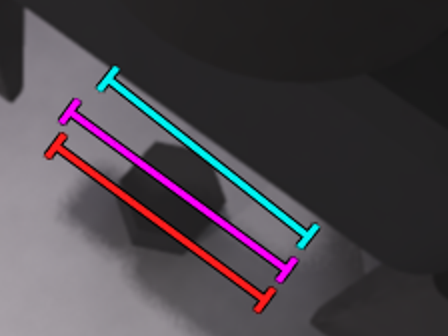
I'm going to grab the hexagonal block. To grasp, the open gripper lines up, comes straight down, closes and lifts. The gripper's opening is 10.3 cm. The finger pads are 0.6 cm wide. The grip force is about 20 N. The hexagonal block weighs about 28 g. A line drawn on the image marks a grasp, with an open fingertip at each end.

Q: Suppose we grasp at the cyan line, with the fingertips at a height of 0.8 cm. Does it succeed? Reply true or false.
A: false
